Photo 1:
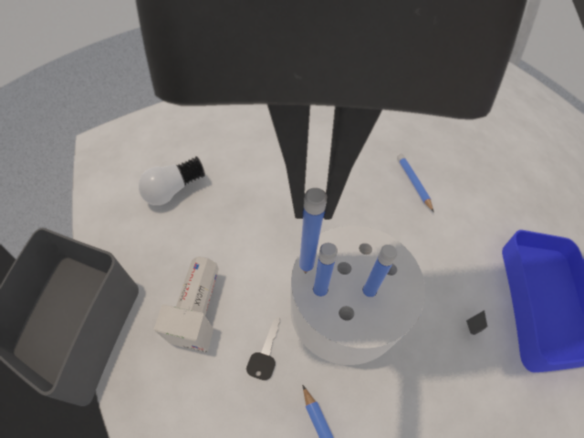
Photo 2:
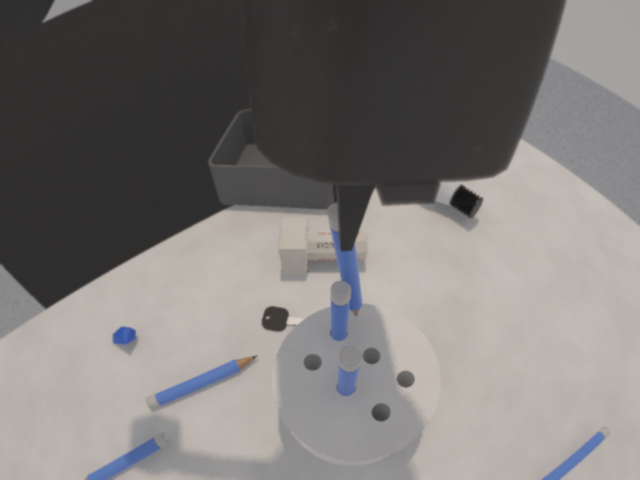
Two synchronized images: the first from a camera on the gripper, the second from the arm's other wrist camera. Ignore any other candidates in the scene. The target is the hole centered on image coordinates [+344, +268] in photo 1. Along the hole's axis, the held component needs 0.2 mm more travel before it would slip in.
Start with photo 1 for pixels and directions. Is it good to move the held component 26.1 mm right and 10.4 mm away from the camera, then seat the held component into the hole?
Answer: Not yet. Swing the held component's top 8° away from the camera, pivoting on its bottom. Then make that move, and slide it straight in.
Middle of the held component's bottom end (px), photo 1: [305, 273]
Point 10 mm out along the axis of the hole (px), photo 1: [346, 261]
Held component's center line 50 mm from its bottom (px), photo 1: [309, 240]
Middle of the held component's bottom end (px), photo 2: [356, 315]
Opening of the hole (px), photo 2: [371, 355]
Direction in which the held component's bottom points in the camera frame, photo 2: [0.15, 0.63, 0.76]
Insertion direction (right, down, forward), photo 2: [0.02, 0.65, 0.76]
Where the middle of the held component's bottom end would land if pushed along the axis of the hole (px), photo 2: [356, 315]
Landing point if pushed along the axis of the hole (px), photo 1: [305, 273]
